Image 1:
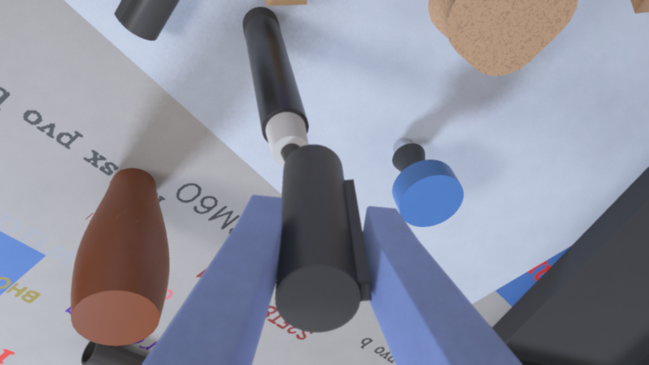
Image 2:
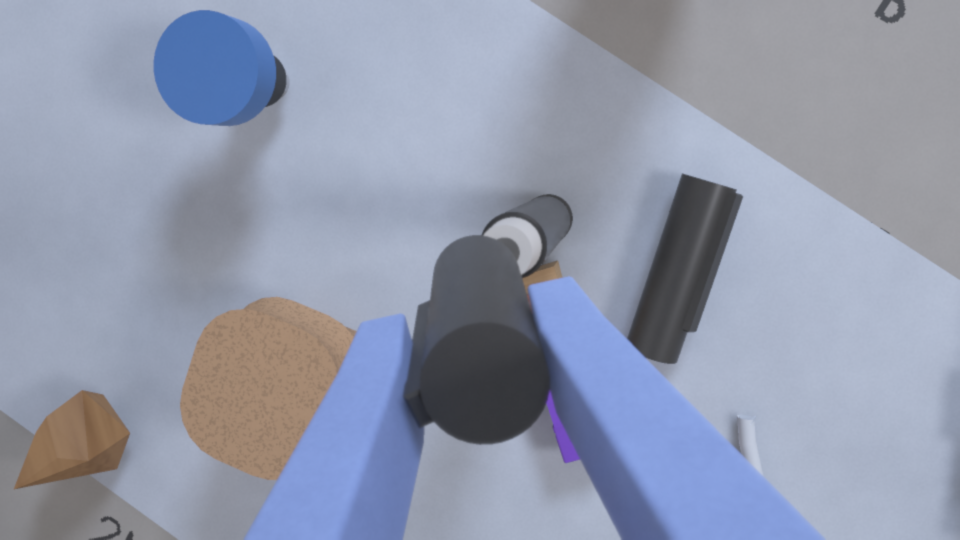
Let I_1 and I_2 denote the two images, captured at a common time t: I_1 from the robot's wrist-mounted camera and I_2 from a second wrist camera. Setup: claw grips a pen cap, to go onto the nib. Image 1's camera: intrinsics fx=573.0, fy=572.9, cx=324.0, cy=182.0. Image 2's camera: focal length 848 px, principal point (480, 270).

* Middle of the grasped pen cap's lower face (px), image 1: (313, 170)
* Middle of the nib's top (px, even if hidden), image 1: (295, 168)
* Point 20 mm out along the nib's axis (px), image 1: (305, 213)
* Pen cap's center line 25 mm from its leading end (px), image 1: (314, 217)
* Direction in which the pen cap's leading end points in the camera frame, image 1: [-0.03, -0.47, 0.88]
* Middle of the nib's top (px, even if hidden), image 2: (498, 257)
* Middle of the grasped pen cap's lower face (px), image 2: (476, 277)
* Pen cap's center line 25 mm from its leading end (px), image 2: (479, 315)
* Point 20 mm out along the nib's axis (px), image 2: (481, 270)
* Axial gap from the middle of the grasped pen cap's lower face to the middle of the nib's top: 5 mm
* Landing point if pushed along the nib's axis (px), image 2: (480, 274)
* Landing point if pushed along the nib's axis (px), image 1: (310, 161)
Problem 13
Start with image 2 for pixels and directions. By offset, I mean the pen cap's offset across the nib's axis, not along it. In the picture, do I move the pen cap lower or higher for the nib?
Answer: Move it higher in the picture.
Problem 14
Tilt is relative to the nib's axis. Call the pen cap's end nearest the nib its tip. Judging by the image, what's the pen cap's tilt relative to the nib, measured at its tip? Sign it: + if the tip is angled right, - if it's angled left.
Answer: -11°
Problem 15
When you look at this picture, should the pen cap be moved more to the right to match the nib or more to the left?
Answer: right
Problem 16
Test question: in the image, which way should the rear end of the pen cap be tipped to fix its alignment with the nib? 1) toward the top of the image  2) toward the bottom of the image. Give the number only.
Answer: 1
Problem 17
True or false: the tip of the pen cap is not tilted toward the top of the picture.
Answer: False
